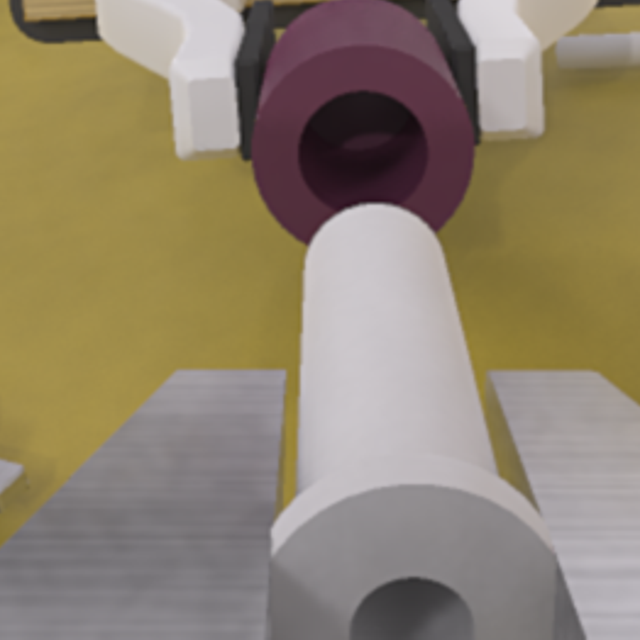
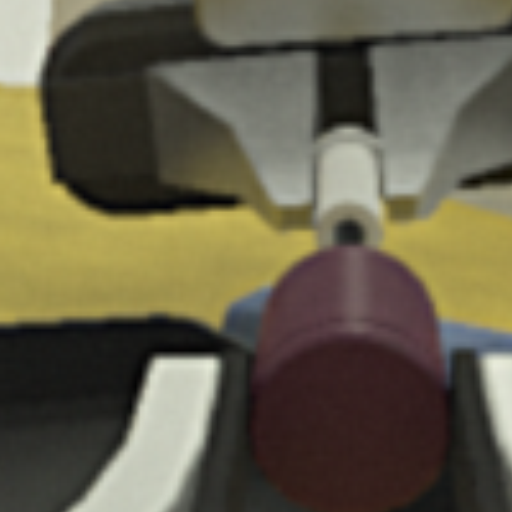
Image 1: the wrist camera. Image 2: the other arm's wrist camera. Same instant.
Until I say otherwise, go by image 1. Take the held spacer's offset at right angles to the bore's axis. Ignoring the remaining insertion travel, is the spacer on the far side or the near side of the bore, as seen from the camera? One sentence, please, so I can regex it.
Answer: It is on the near side.

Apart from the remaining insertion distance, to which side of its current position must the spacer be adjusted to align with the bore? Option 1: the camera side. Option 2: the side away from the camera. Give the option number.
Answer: 2

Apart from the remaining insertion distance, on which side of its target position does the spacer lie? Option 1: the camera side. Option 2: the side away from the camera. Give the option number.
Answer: 1
